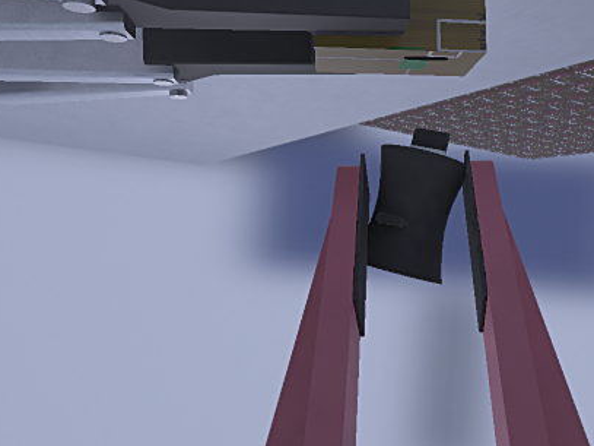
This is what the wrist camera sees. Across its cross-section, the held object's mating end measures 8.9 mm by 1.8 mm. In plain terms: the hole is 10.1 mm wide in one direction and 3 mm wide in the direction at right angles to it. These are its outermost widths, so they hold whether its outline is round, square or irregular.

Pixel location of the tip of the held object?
(432, 131)
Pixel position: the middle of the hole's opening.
(426, 58)
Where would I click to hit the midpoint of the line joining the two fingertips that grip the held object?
(415, 172)
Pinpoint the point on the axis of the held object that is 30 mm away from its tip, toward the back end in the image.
(398, 259)
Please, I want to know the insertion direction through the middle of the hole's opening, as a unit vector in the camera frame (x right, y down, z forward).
[-0.02, -1.00, 0.03]
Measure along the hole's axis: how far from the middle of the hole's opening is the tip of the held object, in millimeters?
16 mm
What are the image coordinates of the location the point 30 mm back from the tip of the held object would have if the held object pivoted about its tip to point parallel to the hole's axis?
(435, 263)
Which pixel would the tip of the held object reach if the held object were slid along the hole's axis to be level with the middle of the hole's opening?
(431, 63)
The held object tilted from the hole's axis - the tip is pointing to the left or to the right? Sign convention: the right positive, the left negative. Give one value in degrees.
15.6
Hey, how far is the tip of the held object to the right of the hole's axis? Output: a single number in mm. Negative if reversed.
1
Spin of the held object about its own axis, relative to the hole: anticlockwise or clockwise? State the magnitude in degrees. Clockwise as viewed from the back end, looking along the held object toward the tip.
Anticlockwise, 31.6 deg
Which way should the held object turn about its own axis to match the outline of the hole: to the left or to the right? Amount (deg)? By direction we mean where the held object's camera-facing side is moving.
Right, 31.6 deg
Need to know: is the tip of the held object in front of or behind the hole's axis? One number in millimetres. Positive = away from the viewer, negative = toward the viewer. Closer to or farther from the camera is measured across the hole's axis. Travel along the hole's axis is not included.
4
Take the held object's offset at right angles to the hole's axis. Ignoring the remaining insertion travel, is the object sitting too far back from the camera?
Yes.
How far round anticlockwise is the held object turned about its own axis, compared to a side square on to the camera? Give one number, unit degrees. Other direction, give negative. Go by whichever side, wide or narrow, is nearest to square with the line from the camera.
23.5
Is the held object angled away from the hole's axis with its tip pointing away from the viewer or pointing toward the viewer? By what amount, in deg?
Away, 3.3 deg
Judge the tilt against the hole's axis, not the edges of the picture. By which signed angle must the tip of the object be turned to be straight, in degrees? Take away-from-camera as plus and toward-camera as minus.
-3.3°
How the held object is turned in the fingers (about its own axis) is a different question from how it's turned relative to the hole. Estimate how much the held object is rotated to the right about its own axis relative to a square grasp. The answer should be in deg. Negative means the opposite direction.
-21.7
